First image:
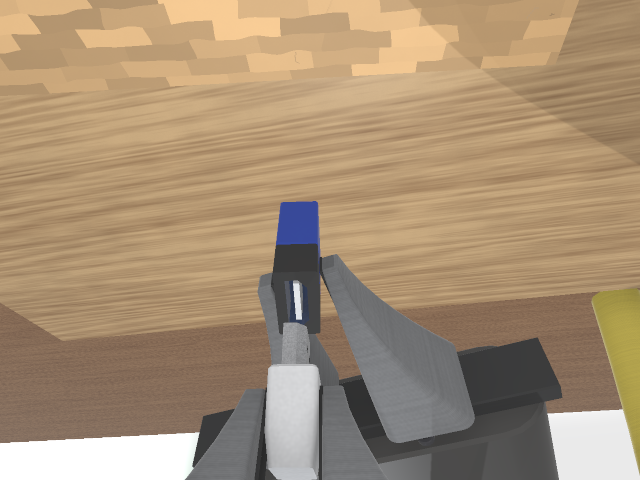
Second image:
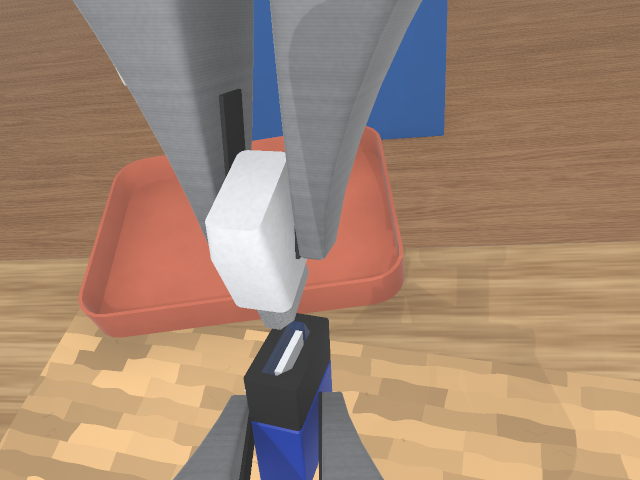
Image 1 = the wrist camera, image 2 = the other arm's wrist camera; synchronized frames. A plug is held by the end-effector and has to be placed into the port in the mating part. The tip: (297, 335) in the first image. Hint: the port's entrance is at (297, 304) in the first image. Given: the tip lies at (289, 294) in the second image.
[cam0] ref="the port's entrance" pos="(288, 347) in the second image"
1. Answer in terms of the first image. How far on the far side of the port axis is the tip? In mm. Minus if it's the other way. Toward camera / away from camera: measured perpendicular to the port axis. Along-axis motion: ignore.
-2
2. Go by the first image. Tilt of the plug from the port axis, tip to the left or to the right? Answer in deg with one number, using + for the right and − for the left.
-1
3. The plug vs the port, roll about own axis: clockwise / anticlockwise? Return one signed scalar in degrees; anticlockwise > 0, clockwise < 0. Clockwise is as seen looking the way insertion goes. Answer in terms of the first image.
1
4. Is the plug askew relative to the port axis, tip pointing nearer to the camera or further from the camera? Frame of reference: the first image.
nearer
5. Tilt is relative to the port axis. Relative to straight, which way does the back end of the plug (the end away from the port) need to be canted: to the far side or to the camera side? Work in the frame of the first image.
Camera side
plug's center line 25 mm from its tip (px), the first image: (294, 463)
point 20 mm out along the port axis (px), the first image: (293, 375)
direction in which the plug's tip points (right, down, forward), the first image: [0.00, -0.85, 0.53]
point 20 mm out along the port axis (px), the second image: (279, 254)
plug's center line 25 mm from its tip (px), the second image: (251, 196)
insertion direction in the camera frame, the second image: [0.05, 0.86, 0.51]
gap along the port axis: 11 mm
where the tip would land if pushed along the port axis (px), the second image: (294, 342)
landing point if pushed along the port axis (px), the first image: (299, 299)
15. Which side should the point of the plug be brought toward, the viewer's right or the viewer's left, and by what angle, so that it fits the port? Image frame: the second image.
The viewer's left, 9°
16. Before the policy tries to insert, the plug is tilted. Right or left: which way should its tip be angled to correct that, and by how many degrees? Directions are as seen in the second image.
Left, 9 degrees
